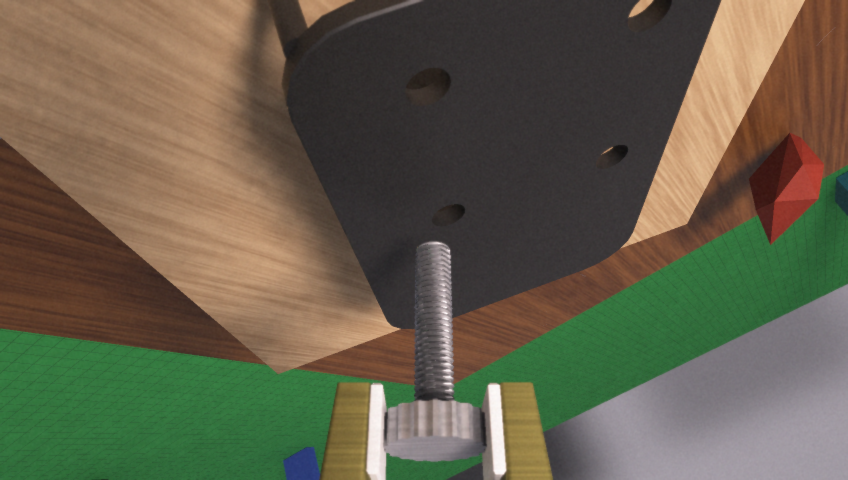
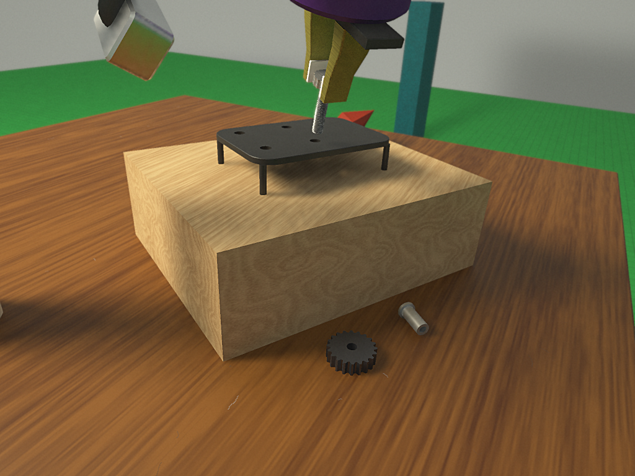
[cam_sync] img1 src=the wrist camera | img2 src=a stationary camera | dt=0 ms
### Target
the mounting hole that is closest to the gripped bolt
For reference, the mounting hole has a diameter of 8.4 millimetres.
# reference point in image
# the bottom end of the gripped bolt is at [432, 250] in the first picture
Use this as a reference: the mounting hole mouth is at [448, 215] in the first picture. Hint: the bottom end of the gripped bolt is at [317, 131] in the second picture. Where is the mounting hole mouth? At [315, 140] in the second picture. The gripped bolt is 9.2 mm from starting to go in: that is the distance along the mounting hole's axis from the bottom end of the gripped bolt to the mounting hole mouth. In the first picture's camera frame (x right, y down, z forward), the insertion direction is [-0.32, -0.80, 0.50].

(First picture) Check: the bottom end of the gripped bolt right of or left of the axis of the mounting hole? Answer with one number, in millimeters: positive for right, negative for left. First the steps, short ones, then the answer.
Tip at [432, 250], mounting hole at [448, 215]
Gap along the axis ≈ 9.2 mm
Pushed straight in, it lands at [419, 217]
Its miss has a component of 27.5 px left
Scale that way ≈ 4.25 px/mm
Offset = 27.5 / 4.25 = 6.5 mm
Final answer: -6.5

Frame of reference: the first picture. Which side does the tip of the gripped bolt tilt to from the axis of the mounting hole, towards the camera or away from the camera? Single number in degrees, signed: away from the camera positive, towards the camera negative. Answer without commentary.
6

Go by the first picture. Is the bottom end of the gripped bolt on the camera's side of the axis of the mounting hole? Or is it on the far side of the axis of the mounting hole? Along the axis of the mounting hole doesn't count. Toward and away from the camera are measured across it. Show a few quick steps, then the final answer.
The first picture: tip at [432, 250], mounting hole at [448, 215]
The second picture: tip at [317, 131], mounting hole at [315, 140]
Let g be the gap along the axis, d the offset away from the first picture's camera, and s the offset to the right in the first picture
s ≈ -6.5 mm
In the first picture it looks 5.7 mm out along the axis: 0.85 g + 0.52 d + 0.01 s = 5.7
In the second picture it looks 1.2 mm across the axis (right is positive): 0.76 d - 0.65 s = 1.2
Solving: g = 9.2 mm, d = -4.0 mm
Final answer: camera's side

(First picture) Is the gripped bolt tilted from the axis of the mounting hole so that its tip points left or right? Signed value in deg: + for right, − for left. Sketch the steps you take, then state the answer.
Tip at [432, 250]
30 mm back along its center line: [434, 379]
If it were straight, that would be at [482, 373]
The difference has a component of 46.5 px left
At about 5.08 px/mm, that's 46.5 / 5.08 = 9.2 mm
Its back end leans asin(9.2 / 30) = 18° that way, so its tip points right
Final answer: 18
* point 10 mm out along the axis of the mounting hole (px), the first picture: [463, 249]
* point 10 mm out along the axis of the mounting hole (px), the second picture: [315, 127]
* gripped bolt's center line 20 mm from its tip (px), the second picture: [322, 107]
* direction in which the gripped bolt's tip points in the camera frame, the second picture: [-0.17, 0.69, 0.70]
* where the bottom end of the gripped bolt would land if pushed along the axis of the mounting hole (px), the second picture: [316, 143]

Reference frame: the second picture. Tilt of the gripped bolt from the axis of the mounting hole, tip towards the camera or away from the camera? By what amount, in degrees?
away, 17°

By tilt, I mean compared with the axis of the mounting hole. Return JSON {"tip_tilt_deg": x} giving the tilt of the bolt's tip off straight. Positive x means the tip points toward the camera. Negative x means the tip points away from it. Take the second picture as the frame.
{"tip_tilt_deg": -17}
